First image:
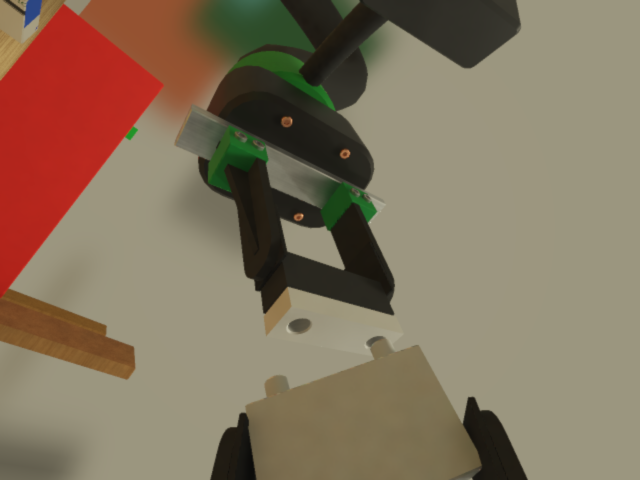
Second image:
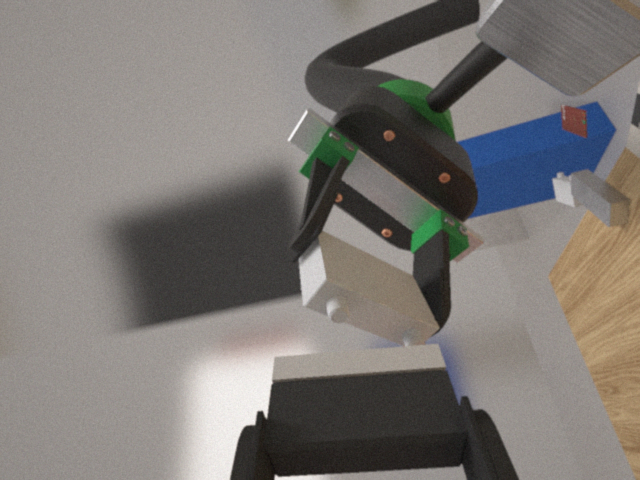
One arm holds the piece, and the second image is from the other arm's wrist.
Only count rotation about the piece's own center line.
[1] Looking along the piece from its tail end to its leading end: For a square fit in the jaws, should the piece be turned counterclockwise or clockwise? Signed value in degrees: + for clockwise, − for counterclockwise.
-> -1.9
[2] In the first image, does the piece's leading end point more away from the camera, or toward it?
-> away
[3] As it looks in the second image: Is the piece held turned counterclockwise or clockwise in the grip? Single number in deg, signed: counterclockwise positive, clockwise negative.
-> +1.9
